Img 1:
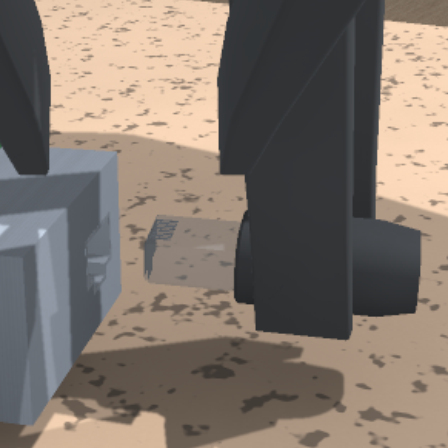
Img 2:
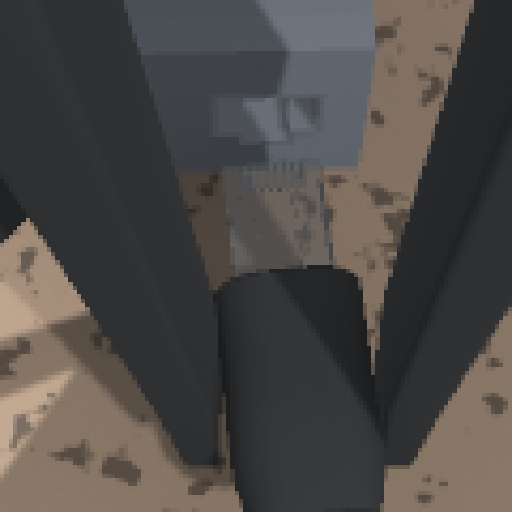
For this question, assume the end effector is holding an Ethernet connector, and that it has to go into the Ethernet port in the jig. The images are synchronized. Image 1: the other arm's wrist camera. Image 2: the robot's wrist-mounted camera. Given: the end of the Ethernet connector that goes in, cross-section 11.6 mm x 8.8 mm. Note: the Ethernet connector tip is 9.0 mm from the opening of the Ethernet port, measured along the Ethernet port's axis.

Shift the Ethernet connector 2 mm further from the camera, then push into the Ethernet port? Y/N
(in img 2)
No. Tilt the Ethernet connector's rear end 4° to the left and 2° nearer to the camera, pivoting on its tip. Twist it 2° clockwise, as seen from its rear end. Then make that move, and push it straight in.
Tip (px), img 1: [150, 246]
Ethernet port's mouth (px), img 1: [98, 250]
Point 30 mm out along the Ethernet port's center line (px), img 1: [275, 266]
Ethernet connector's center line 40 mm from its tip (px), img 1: [395, 269]
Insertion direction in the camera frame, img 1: [-0.96, -0.07, 0.26]
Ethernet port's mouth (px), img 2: [267, 115]
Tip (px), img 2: [271, 174]
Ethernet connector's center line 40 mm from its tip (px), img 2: [312, 493]
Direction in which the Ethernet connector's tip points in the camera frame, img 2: [-0.12, -0.96, 0.26]
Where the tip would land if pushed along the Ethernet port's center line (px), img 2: [267, 108]
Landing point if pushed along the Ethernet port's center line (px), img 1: [98, 241]
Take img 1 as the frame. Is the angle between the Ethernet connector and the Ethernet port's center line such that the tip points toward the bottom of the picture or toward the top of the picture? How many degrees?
0°
